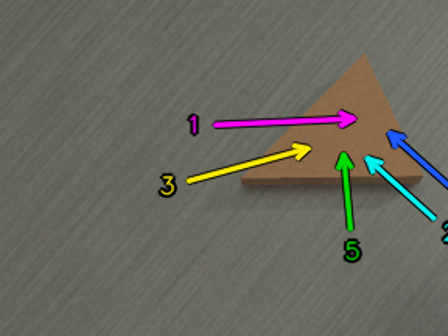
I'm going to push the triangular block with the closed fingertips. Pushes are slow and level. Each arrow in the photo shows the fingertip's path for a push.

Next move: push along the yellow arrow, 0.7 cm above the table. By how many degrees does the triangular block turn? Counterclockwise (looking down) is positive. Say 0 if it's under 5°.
25
